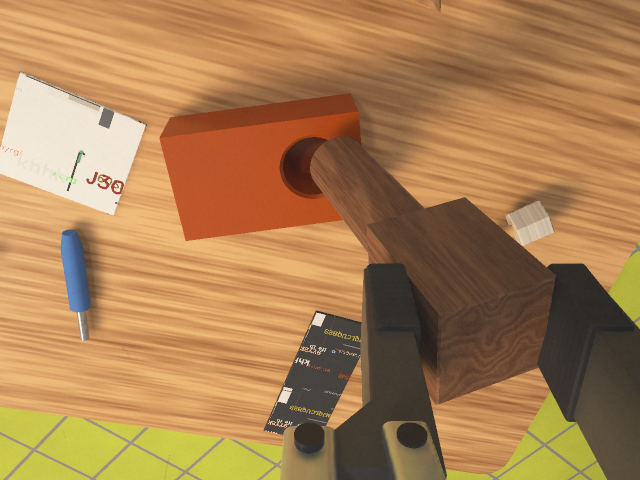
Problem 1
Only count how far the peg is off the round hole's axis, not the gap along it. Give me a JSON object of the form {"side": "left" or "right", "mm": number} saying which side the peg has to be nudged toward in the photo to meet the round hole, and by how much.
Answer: {"side": "left", "mm": 8.2}
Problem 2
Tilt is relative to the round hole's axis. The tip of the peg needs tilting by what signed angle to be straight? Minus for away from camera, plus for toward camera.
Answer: -7°
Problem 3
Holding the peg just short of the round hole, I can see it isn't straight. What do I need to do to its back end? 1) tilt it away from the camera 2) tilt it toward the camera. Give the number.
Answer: 2
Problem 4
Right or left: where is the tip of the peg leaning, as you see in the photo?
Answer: left
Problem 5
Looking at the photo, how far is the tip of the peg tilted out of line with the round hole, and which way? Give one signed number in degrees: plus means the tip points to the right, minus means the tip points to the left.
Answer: -15°
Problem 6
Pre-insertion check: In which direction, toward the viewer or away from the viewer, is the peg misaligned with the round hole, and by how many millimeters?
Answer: Toward the viewer, 2.1 mm
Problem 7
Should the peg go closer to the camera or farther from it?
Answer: Farther
